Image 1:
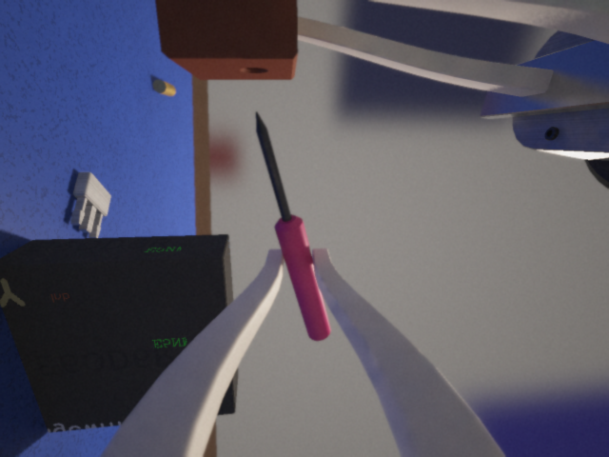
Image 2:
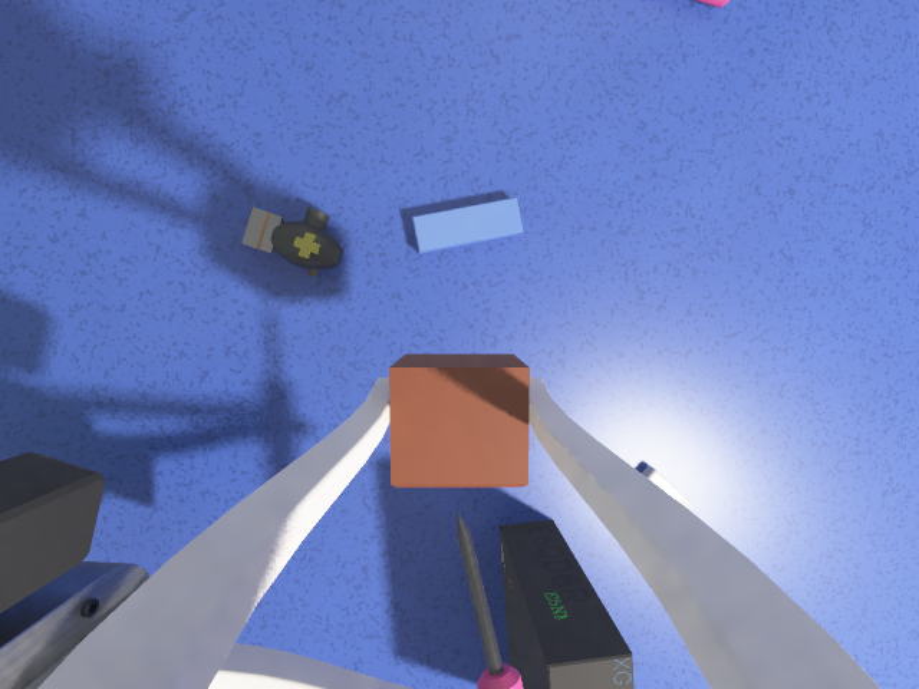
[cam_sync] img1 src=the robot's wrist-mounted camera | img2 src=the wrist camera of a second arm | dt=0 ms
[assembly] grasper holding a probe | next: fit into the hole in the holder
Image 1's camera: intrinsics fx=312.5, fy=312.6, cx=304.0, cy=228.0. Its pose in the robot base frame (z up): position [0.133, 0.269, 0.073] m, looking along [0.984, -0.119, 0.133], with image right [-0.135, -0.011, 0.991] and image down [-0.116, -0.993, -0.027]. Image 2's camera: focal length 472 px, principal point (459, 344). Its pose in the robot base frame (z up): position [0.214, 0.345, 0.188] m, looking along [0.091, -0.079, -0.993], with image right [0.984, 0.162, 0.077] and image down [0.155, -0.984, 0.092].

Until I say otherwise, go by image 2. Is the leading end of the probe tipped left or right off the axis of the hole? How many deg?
14.0° left
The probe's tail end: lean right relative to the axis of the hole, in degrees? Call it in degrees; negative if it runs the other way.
14.0
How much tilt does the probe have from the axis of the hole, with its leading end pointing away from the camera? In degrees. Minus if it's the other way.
13.3
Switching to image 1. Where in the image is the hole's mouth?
(254, 70)
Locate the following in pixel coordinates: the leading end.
(256, 111)
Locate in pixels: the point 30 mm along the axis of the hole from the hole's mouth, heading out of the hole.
(259, 174)
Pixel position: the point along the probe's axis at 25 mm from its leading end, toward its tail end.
(277, 186)
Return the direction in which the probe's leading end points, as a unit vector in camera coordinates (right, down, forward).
[-0.21, -0.83, -0.51]
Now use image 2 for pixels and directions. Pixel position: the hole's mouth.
(457, 470)
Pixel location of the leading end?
(458, 513)
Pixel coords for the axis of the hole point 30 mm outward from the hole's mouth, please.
(457, 583)
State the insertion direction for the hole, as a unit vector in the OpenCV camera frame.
[0.00, -1.00, -0.07]
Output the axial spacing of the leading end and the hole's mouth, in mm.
11.2
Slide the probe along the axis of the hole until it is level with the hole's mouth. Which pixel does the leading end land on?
(458, 471)
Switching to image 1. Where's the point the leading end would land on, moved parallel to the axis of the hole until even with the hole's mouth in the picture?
(254, 70)
